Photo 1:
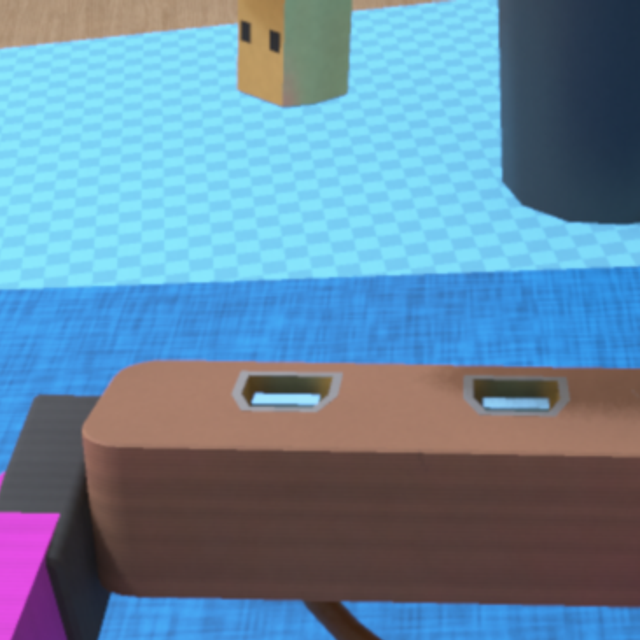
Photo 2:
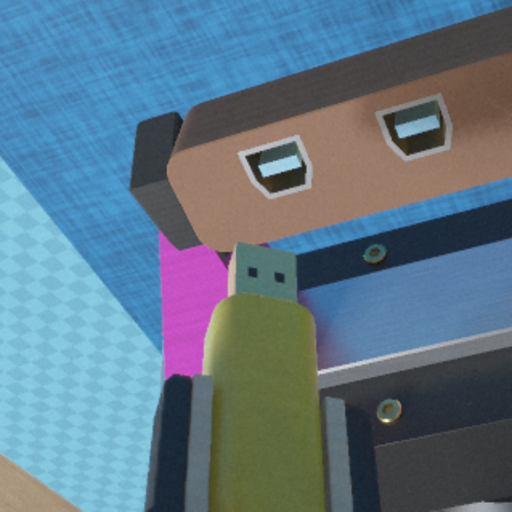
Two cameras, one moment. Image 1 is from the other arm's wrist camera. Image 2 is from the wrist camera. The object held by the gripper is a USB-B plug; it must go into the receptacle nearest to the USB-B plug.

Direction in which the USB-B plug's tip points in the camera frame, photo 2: [0.00, -0.56, 0.83]
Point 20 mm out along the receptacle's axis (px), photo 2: [264, 242]
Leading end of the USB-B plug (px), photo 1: [288, 92]
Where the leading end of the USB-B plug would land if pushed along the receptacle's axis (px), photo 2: [280, 156]
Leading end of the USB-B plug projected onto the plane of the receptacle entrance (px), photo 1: [299, 383]
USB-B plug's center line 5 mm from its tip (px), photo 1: [289, 37]
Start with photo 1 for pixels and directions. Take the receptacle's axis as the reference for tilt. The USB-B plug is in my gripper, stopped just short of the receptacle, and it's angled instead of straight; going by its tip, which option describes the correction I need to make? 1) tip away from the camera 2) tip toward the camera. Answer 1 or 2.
2
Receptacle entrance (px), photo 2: [279, 168]
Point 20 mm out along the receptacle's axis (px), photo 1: [277, 191]
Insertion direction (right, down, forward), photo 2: [0.12, -0.49, 0.87]
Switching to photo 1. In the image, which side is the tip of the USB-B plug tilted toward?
Left
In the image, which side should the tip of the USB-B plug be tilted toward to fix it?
Right
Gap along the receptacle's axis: 28.6 mm
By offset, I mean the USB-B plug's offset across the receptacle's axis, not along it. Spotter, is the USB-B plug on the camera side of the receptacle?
No
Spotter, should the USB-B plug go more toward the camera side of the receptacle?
Yes
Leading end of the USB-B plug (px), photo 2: [259, 266]
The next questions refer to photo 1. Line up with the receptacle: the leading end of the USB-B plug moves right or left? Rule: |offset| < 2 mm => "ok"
ok
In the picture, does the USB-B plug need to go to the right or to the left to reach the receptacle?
It needs to go to the left.
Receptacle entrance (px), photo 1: [285, 391]
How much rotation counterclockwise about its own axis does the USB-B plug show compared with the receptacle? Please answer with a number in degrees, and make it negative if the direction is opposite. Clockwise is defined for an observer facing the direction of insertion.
-37
